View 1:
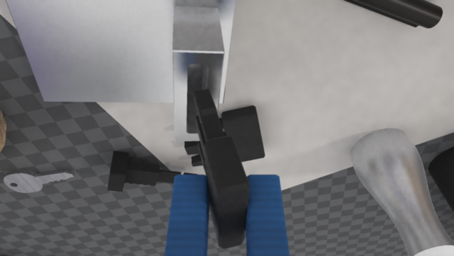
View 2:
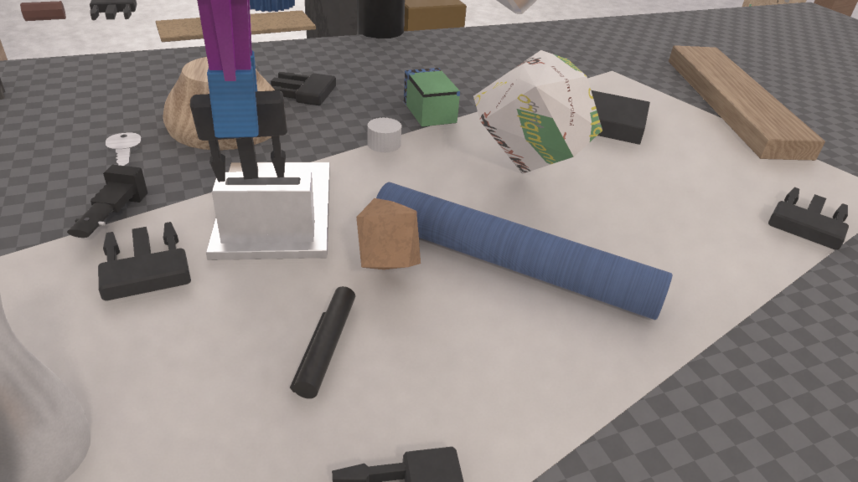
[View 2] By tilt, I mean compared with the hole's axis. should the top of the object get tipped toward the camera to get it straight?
no
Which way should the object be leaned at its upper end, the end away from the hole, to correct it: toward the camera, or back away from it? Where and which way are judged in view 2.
Back away from it
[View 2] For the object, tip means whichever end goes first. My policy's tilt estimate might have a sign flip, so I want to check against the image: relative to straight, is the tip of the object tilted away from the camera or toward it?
The tip is tilted away from the camera.
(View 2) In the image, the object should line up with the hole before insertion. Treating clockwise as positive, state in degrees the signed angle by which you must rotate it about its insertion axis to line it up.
+6°
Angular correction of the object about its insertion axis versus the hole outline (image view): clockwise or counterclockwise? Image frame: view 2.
clockwise
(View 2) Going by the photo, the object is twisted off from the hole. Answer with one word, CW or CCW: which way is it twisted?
CCW
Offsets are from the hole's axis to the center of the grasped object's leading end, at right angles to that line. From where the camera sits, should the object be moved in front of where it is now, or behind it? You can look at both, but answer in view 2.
behind
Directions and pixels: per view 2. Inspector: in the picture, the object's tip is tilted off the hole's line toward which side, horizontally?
Right
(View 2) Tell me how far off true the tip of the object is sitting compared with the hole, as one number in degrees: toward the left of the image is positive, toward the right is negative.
-2°
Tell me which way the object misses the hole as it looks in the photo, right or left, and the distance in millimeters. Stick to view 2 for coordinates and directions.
Left, 5 millimeters
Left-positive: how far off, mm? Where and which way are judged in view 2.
5 mm
